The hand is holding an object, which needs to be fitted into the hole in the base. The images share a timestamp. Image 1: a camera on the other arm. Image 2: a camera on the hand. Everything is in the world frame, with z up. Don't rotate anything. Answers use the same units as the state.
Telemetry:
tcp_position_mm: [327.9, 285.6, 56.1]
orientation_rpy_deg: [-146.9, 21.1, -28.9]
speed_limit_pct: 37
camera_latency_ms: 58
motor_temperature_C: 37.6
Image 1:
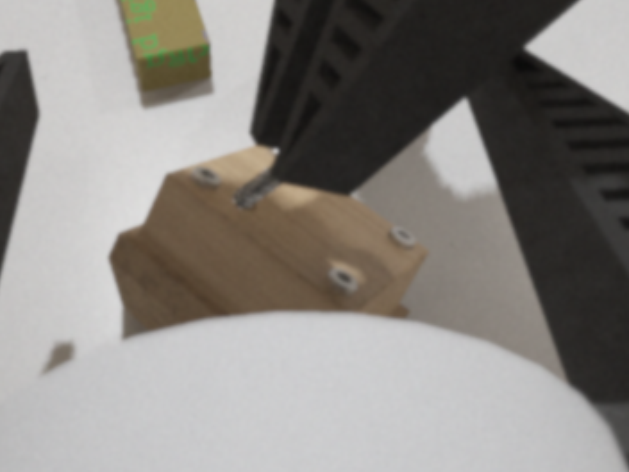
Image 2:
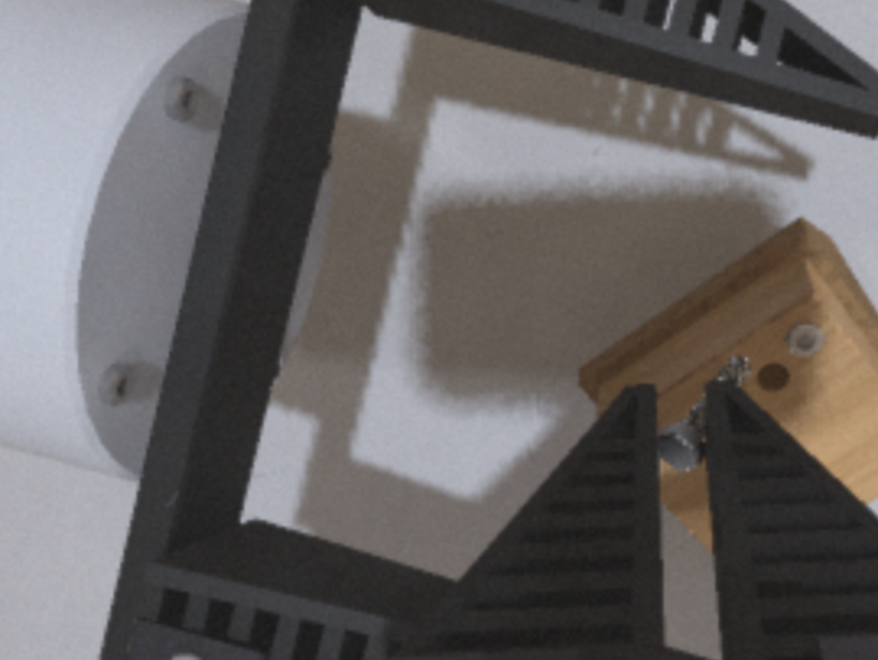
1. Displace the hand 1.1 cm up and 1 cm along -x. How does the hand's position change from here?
[-10.0, 0.0, 11.0]
